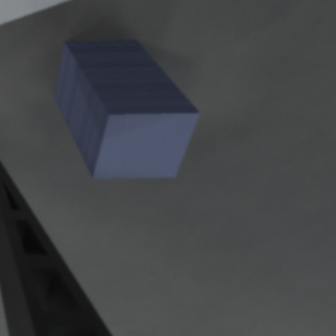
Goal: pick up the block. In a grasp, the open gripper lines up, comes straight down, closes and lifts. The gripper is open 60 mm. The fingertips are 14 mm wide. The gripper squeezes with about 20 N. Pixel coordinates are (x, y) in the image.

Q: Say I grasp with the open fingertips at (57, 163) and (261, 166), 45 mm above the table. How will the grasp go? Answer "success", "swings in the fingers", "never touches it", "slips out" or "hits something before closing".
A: never touches it
